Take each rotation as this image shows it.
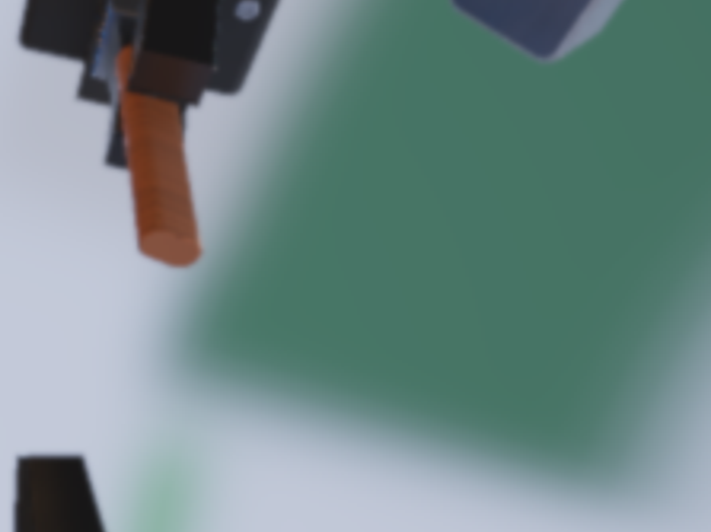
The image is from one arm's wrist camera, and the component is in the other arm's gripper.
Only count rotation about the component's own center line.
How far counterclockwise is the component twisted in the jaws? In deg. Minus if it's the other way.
-17
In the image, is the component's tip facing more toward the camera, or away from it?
Toward
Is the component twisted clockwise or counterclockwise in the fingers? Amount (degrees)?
17° clockwise
